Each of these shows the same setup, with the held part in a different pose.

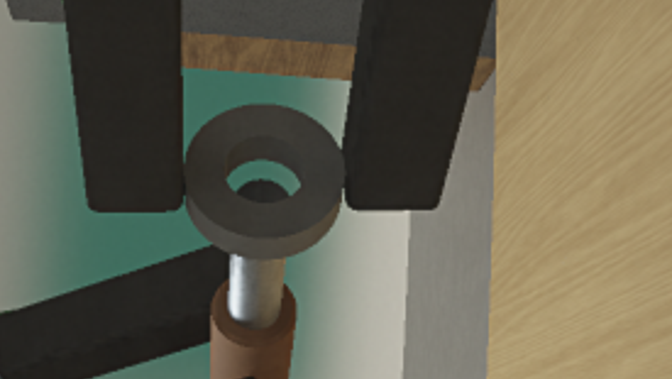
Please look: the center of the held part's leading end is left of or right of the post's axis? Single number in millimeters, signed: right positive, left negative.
0.0
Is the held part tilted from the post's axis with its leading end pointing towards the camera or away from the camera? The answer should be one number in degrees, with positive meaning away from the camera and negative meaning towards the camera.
0
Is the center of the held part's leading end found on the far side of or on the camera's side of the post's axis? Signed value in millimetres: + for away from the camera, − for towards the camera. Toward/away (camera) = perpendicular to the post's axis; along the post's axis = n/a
0.0
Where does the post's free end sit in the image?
[262, 203]
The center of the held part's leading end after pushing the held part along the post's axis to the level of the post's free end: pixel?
[262, 203]

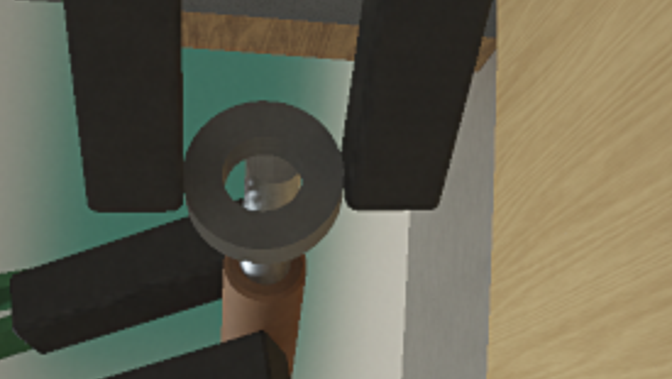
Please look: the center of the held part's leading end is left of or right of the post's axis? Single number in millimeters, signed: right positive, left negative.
-0.9
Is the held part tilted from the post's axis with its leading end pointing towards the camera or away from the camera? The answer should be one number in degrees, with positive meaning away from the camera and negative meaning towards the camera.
10
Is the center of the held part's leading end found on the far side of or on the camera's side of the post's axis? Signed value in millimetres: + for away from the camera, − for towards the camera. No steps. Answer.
-6.8
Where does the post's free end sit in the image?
[274, 159]
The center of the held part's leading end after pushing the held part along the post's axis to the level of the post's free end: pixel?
[262, 210]

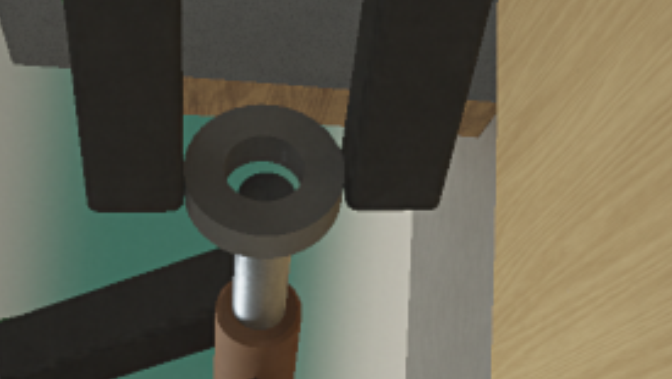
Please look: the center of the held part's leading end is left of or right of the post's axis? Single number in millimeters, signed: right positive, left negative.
-0.5
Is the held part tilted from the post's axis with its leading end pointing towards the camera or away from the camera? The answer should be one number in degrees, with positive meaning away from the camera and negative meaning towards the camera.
0
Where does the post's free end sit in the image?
[266, 196]
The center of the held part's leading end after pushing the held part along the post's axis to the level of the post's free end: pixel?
[262, 196]
